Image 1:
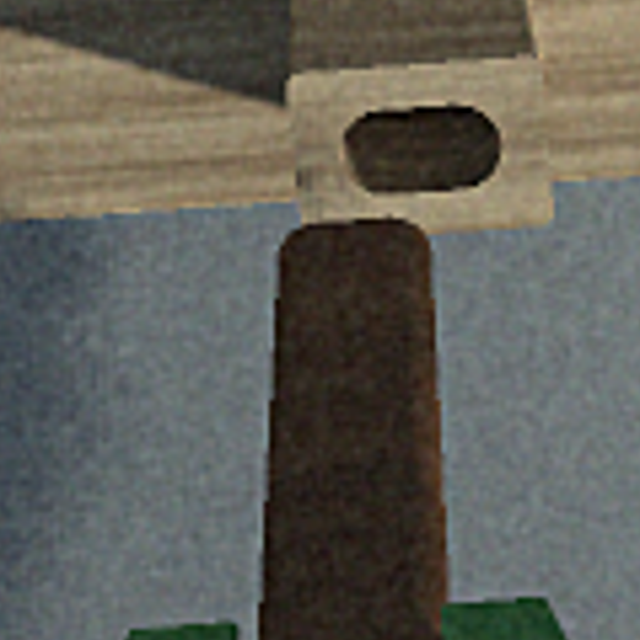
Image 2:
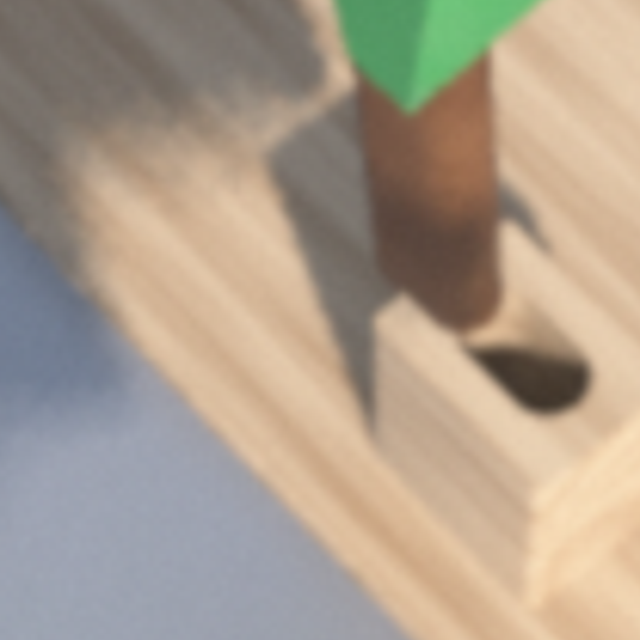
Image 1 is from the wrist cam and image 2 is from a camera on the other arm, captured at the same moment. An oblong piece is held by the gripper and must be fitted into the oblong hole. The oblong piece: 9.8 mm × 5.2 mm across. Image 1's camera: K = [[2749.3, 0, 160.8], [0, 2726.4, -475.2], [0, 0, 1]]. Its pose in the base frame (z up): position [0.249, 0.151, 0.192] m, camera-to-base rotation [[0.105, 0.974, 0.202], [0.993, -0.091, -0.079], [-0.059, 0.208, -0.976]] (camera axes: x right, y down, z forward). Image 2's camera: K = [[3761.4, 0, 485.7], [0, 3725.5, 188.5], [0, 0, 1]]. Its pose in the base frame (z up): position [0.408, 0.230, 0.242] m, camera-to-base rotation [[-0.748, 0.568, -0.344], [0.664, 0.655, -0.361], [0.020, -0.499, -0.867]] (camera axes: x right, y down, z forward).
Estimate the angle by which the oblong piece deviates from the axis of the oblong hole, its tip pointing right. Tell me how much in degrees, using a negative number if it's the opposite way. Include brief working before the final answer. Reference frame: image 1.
Tip at (354, 251)
30 mm back along its center line: (354, 538)
If it were straight, that would be at (360, 513)
The difference has a component of 7.2 px left
At about 18.82 px/mm, that's 7.2 / 18.82 = 0.4 mm
Its rear end leans asin(0.4 / 30) = 1° that way, so its tip points right
=> 1
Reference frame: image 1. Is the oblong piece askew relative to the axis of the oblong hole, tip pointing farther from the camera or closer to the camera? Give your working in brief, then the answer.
Tip at (354, 251)
30 mm back along its center line: (354, 538)
If it were straight, that would be at (360, 513)
The difference has a component of 25.3 px farther from the camera
At about 16.82 px/mm, that's 25.3 / 16.82 = 1.5 mm
Its rear end leans asin(1.5 / 30) = 3° that way, so its tip points closer to the camera
=> closer
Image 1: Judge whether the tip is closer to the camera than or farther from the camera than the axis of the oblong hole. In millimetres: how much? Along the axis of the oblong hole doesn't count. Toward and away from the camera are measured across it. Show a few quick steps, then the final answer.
Image 1: tip at (354, 251), oblong hole at (420, 150)
Image 2: tip at (438, 280), oblong hole at (522, 351)
Let g be the gap along the axis, d the offset away from image 1's camera, and s the offset to the right in image 1
s ≈ -4.6 mm
In image 1 it looks 6.1 mm out along the axis: 0.42 g + 0.91 d + 0.03 s = 6.1
In image 2 it looks 4.3 mm out along the axis: 0.46 g - 0.6 d - 0.65 s = 4.3
Solving: g = 7.4 mm, d = 3.5 mm
=> farther, 3.5 mm
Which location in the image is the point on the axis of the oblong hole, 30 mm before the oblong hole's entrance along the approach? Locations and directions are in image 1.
(438, 382)
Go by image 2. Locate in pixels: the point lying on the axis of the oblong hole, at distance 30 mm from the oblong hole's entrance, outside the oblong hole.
(537, 118)
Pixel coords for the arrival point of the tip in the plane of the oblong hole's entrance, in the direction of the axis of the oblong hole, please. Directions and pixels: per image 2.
(437, 332)
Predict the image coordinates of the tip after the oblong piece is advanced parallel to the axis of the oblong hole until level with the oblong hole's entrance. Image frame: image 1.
(353, 200)
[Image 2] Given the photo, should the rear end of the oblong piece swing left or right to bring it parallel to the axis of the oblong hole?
right
